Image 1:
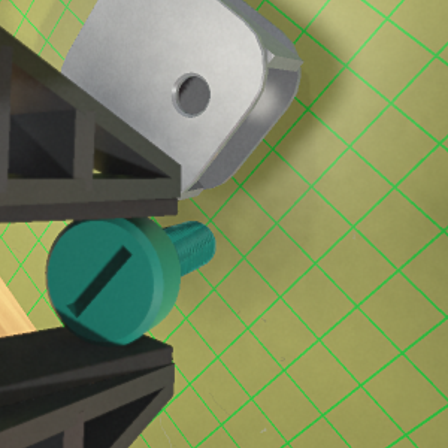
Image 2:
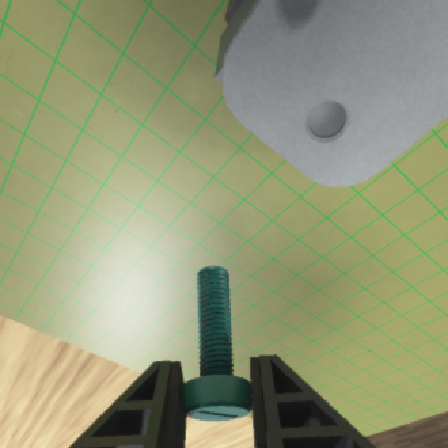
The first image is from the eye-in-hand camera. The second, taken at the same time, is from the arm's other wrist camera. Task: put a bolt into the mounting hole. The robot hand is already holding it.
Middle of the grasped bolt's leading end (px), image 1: (194, 243)
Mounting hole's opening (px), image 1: (190, 95)
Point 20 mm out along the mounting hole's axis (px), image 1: (140, 93)
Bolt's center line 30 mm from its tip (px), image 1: (117, 273)
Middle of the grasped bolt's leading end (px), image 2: (212, 273)
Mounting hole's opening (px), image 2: (327, 122)
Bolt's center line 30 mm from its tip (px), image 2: (217, 392)
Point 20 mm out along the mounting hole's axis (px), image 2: (331, 178)
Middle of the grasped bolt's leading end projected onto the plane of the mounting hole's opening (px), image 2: (221, 190)
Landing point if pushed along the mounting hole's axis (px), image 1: (265, 216)
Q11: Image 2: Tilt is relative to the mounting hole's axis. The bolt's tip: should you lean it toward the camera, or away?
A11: away
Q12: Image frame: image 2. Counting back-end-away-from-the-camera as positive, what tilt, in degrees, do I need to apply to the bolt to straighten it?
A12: -12 degrees
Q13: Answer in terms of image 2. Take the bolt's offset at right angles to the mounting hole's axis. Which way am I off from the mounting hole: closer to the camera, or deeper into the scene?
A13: Deeper into the scene.
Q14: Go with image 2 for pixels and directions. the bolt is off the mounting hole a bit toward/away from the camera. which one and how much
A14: away, 17.6 mm
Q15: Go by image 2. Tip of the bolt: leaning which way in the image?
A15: Left
